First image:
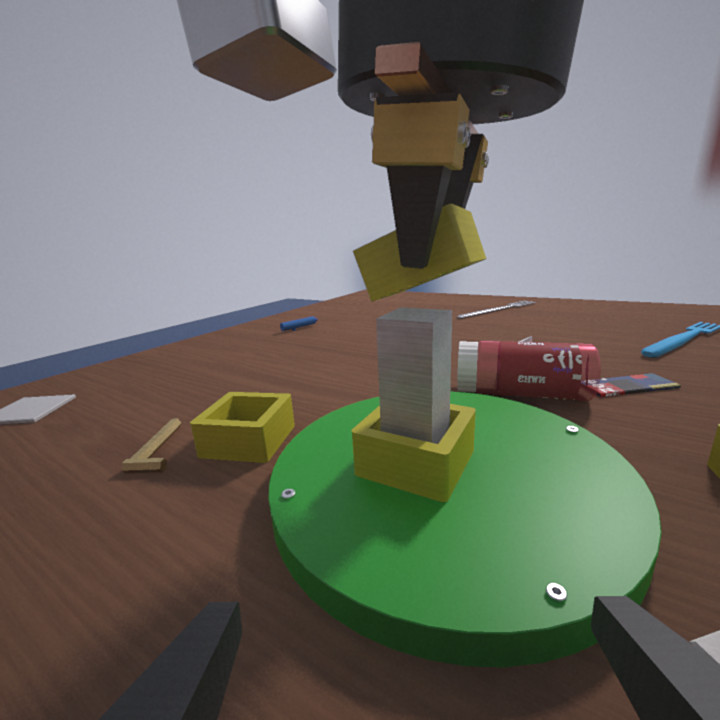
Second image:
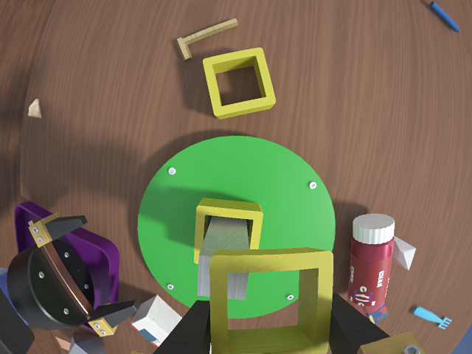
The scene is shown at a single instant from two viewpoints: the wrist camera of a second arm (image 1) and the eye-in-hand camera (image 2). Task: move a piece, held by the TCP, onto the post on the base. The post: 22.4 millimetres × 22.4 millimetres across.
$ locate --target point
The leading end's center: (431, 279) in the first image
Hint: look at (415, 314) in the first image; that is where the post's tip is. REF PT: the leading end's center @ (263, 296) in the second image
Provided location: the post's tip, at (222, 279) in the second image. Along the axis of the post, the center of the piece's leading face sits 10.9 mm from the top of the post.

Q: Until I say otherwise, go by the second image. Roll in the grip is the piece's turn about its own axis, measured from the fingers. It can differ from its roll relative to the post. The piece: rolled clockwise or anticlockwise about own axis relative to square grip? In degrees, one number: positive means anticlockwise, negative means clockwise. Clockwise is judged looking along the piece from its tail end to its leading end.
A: -1

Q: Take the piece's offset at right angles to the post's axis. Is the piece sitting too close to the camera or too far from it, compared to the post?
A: Too far

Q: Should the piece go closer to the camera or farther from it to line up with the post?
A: Closer

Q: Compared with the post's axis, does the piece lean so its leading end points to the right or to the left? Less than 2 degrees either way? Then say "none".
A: left

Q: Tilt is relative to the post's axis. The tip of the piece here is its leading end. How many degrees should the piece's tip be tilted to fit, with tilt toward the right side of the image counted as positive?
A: 4°

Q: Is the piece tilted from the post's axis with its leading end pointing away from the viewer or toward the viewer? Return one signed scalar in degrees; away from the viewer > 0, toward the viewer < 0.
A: 21

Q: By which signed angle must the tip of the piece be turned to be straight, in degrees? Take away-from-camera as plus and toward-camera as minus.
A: -21°

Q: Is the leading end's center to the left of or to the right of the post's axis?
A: right

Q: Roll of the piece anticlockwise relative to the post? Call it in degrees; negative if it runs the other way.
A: 5

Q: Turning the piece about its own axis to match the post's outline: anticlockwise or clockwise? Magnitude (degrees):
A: clockwise, 5 degrees

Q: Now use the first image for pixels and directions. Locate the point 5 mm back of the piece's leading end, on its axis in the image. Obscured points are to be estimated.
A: (427, 268)

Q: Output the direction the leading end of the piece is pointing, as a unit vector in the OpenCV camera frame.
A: [0.35, 0.93, 0.11]

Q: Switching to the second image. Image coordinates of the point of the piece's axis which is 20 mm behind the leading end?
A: (273, 313)

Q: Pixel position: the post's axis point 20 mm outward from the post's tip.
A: (219, 307)

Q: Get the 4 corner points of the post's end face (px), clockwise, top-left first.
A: (198, 255), (250, 260), (244, 300), (197, 295)

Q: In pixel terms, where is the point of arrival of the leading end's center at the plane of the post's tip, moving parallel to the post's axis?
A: (261, 282)

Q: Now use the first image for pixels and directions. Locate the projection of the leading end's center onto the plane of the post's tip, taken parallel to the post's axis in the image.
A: (431, 305)

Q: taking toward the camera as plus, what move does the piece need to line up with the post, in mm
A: +16 mm

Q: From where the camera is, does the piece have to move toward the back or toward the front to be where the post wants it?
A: front
